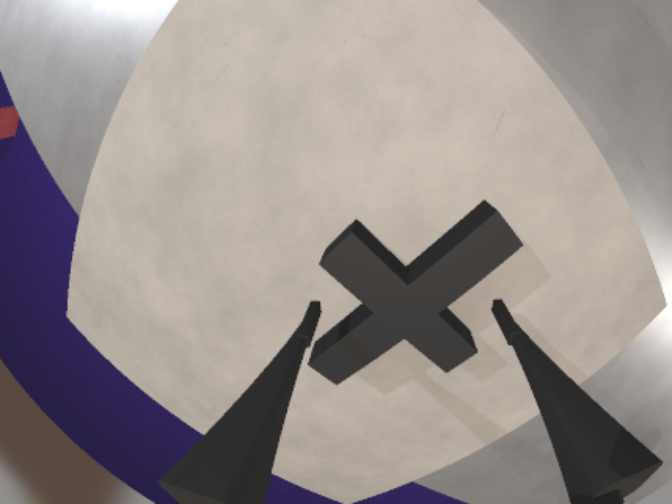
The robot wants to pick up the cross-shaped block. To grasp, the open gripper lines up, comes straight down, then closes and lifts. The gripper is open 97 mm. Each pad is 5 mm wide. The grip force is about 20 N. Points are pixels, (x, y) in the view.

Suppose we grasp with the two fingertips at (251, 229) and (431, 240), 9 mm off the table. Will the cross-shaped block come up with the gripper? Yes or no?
No
